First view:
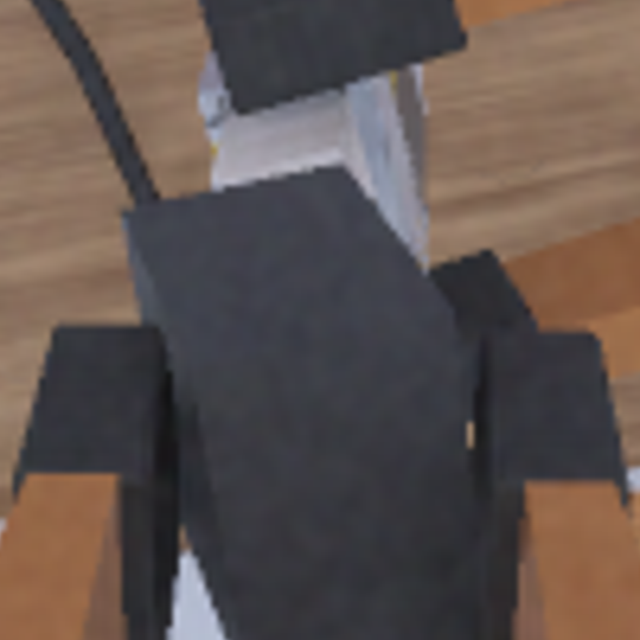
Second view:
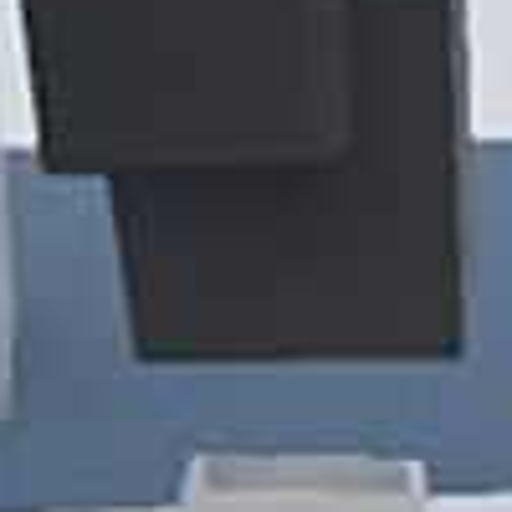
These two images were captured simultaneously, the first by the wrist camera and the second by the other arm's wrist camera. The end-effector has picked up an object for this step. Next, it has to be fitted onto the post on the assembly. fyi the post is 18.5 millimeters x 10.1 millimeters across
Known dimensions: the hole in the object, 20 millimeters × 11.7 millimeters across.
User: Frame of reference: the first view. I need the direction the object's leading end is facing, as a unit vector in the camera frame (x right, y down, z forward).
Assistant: [-0.24, -0.44, 0.86]
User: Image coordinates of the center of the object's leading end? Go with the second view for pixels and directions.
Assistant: (312, 314)
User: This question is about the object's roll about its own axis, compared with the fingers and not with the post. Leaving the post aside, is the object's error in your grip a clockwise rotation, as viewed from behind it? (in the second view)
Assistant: No
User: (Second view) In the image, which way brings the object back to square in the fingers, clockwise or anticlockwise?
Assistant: clockwise
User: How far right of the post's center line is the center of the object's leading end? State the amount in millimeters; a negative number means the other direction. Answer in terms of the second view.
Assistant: +0.3
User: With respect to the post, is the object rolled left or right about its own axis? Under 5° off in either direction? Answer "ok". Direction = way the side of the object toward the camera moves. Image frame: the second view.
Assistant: Left
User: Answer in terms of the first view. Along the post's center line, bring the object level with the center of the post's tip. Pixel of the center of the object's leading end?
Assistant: (265, 281)
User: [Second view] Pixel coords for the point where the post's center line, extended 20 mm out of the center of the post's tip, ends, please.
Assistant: (310, 213)
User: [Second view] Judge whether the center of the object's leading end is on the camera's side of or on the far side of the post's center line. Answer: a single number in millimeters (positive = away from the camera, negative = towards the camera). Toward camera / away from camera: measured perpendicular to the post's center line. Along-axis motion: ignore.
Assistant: +3.2
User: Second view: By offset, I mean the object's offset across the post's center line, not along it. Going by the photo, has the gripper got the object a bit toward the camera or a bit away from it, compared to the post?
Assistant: A bit away from the camera, 3.2 mm.
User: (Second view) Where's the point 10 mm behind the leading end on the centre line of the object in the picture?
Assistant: (300, 190)
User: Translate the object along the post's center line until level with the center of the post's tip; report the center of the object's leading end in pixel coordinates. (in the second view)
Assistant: (309, 464)
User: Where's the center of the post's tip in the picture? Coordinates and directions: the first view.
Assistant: (306, 274)
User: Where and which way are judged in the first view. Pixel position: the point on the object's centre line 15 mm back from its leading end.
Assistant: (303, 430)
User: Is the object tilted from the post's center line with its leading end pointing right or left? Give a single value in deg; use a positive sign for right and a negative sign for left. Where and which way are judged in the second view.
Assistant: +6
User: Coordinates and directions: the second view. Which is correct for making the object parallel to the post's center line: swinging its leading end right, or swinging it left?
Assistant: Left
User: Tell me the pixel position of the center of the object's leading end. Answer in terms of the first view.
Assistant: (256, 340)
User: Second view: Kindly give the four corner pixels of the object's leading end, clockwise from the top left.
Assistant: (177, 272), (476, 267), (464, 362), (136, 365)
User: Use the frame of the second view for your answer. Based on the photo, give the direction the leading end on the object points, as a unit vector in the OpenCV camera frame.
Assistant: [0.07, 0.79, 0.61]
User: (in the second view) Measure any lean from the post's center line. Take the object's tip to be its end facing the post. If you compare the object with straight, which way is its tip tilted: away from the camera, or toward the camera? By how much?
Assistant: Away from the camera, 15 degrees
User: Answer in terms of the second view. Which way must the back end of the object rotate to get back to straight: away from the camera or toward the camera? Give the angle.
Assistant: Away from the camera, 15°
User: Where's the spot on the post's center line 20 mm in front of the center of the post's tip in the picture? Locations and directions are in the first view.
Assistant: (294, 378)
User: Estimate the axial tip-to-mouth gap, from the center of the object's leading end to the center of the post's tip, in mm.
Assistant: 11.9
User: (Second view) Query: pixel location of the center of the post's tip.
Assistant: (305, 475)
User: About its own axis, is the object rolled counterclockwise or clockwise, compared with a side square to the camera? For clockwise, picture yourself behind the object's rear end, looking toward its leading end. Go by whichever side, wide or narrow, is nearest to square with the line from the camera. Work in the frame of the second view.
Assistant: Clockwise
